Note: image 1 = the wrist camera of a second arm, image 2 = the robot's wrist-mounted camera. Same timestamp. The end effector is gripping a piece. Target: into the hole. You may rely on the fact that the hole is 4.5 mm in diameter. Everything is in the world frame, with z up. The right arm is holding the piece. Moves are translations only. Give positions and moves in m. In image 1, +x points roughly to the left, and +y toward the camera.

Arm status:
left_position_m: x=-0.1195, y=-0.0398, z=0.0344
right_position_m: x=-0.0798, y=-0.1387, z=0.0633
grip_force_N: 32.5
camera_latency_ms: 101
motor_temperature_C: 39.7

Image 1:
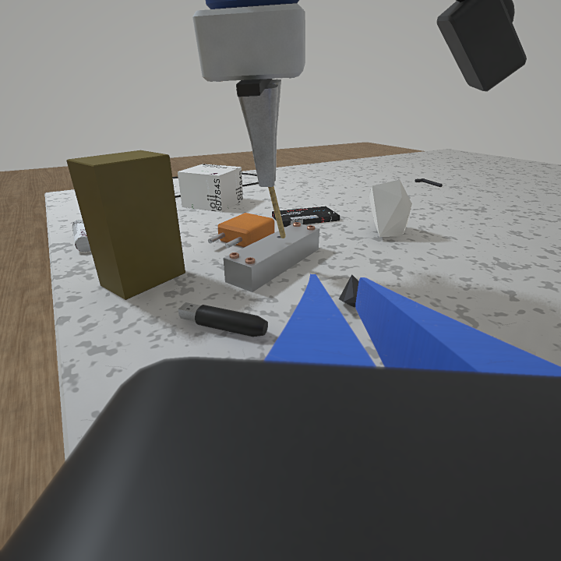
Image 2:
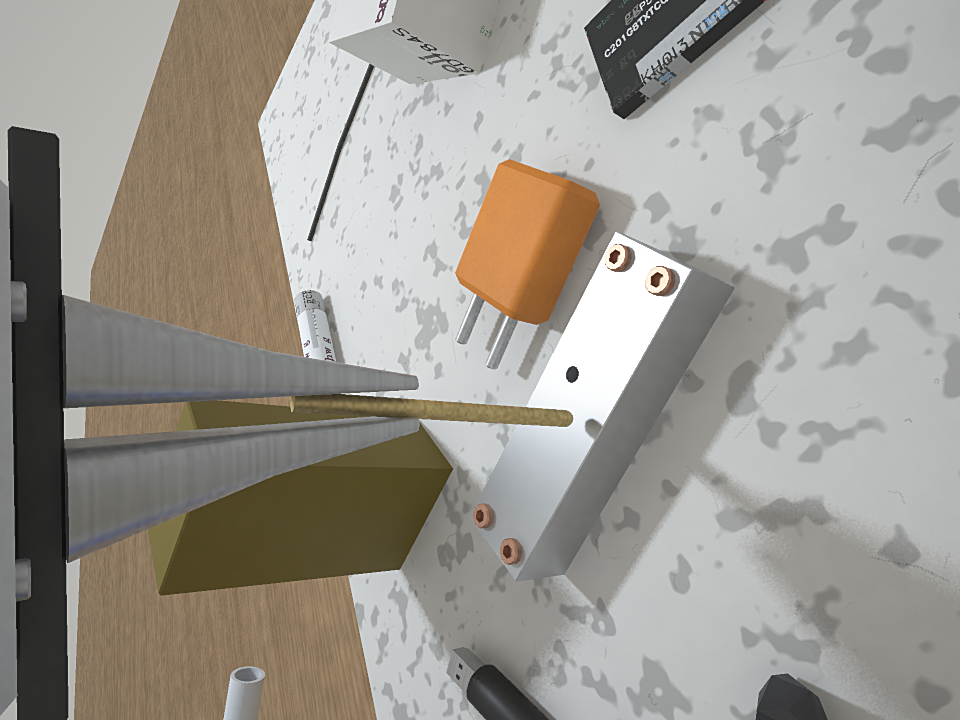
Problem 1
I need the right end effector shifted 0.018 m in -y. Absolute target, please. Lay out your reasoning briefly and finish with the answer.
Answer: Now at x=-0.0798, y=-0.1387, z=0.0633
Move by x=0.0000, y=-0.0180, z=0.0000
x: -0.0798 + 0.0000 = -0.0798
y: -0.1387 - 0.0180 = -0.1567
z: 0.0633 + 0.0000 = 0.0633
Final answer: x=-0.0798, y=-0.1567, z=0.0633
